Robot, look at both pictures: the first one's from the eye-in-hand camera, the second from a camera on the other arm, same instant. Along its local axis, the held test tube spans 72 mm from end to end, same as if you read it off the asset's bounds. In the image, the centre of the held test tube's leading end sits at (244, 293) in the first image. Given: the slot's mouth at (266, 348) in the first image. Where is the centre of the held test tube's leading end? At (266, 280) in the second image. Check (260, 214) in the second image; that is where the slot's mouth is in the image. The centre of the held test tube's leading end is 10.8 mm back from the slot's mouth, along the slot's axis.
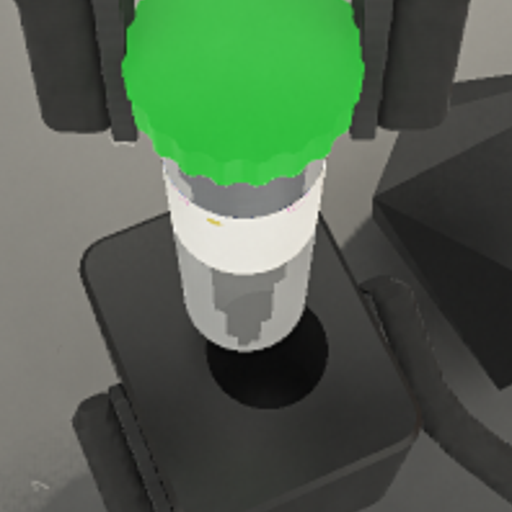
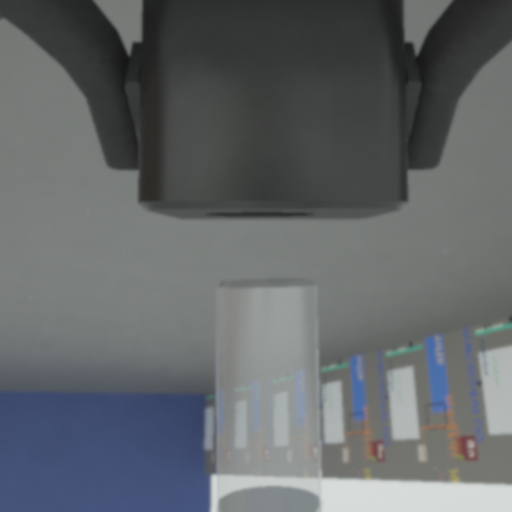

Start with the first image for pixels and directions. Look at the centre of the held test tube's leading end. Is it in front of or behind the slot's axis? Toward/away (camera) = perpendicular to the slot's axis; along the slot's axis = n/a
behind
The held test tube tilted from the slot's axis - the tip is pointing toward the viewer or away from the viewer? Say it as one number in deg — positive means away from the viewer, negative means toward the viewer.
2.0
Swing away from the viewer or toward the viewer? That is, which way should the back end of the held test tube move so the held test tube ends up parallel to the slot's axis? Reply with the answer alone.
away
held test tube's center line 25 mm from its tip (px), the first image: (244, 233)
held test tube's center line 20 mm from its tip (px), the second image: (268, 403)
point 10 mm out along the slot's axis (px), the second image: (259, 276)
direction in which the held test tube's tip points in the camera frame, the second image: [-0.02, -0.99, 0.15]
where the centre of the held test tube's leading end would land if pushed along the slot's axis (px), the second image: (266, 215)
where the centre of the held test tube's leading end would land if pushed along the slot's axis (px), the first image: (245, 317)
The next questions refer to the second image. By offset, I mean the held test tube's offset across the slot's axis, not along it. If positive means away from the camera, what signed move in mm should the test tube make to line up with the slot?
-5.6 mm
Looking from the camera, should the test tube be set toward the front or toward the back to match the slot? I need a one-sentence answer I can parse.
It should be set toward the front.
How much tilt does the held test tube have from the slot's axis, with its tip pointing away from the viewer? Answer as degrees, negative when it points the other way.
1.8
